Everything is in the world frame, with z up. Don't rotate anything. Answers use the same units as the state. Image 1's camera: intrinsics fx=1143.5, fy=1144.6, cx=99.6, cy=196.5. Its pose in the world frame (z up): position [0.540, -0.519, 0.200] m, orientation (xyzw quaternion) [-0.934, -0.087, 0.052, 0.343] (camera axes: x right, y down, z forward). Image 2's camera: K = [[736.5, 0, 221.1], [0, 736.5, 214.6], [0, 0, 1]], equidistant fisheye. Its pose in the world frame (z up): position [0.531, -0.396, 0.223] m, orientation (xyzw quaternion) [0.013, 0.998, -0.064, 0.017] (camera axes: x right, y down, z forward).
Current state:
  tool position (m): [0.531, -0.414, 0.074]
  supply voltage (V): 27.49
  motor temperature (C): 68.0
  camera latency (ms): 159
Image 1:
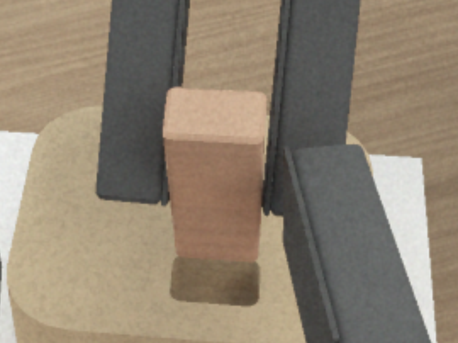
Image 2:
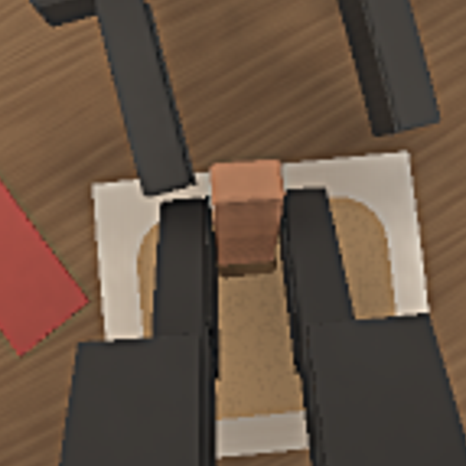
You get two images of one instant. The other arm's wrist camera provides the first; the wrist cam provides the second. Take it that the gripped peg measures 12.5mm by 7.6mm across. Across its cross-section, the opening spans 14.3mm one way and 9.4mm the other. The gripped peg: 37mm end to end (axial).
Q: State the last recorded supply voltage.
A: 27.49 V
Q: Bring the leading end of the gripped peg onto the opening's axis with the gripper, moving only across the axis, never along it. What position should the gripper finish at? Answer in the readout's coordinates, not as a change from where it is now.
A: [0.531, -0.413, 0.074]
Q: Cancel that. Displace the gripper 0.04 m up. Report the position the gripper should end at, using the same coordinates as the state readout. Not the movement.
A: [0.531, -0.414, 0.114]
